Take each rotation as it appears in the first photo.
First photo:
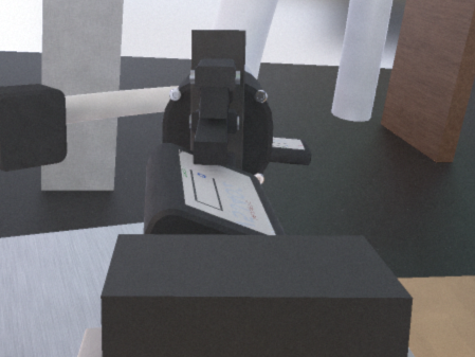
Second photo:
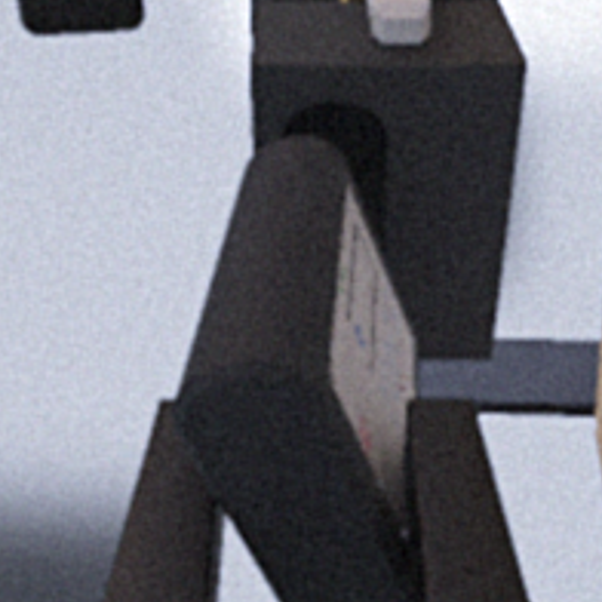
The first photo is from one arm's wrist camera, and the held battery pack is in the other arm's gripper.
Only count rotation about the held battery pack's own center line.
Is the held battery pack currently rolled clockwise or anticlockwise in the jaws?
clockwise

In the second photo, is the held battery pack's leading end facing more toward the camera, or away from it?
away

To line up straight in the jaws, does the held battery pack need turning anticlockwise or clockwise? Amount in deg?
22° anticlockwise
